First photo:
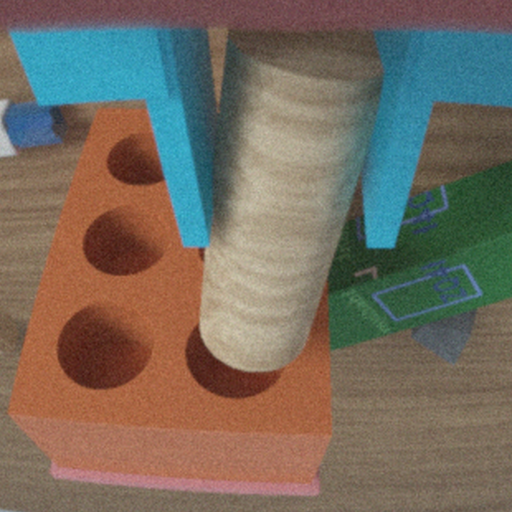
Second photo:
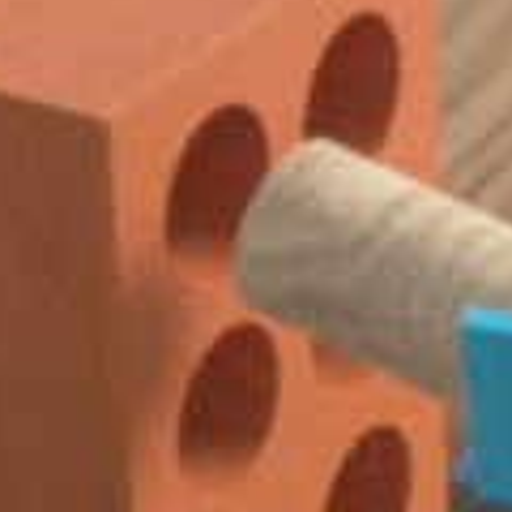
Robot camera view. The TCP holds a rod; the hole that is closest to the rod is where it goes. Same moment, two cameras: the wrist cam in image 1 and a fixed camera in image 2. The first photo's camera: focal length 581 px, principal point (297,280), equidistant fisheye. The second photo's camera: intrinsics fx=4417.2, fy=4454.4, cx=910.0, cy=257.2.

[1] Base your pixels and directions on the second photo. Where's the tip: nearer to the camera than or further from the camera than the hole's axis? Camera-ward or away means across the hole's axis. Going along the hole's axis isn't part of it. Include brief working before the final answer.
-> The second photo: tip at (292,226), hole at (218,194)
The first photo: tip at (254,325), hole at (236,351)
Let g be the gap along the axis, d the offset away from the second photo's camera, and s the offset downward in the second photo
s ≈ 1.2 mm
In the second photo it looks 8.4 mm out along the axis: 0.86 g + 0.52 d = 8.4
In the first photo it looks 3.3 mm across the axis (right is positive): -0.81 d + 0.59 s = 3.3
Solving: g = 11.7 mm, d = -3.2 mm
Final answer: Nearer
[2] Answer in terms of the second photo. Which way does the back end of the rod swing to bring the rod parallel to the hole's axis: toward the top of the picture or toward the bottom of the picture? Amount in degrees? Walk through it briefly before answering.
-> Tip at (292,226)
20 mm back along its center line: (440,296)
If it were straight, that would be at (450,270)
The difference has a component of 27.9 px toward the bottom of the picture
At about 9.5 px/mm, that's 27.9 / 9.5 = 2.9 mm
Its back end leans asin(2.9 / 20) = 8° that way, so its tip points toward the top of the picture
Final answer: Up, 8°
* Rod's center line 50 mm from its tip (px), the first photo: (303,81)
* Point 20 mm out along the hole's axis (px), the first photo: (235,297)
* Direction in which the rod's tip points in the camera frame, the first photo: [-0.17, 0.65, 0.74]
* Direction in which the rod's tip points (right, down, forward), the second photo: [-0.84, -0.37, 0.39]
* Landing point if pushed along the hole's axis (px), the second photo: (200,201)
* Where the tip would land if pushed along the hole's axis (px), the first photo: (253,355)
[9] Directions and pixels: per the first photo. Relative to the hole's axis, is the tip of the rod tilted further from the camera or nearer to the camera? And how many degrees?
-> Nearer, 7°
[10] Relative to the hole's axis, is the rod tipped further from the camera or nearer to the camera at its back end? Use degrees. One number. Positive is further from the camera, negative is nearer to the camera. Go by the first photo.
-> 7
